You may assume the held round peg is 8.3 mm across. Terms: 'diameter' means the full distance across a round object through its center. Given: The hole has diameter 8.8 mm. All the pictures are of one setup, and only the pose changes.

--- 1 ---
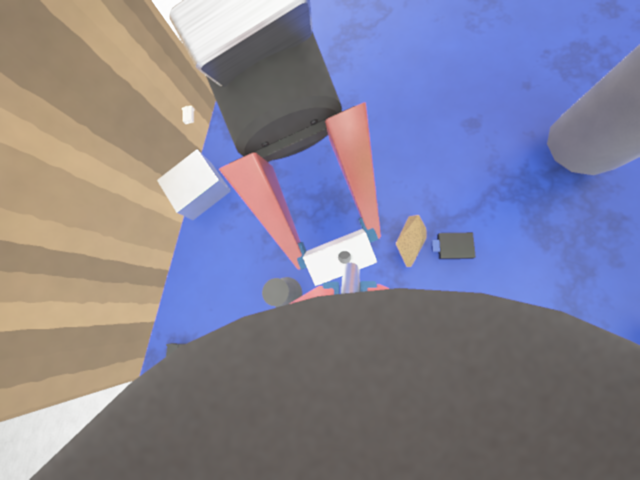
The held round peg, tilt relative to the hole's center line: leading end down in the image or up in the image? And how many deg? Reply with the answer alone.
Up, 6.9°

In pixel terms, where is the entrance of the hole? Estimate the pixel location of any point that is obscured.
[344, 257]

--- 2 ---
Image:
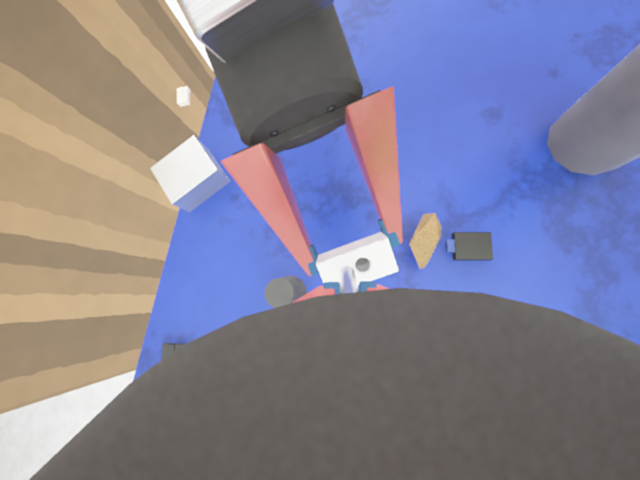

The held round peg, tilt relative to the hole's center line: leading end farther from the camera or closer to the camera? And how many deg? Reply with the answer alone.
0.0°

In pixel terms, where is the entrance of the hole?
[362, 265]
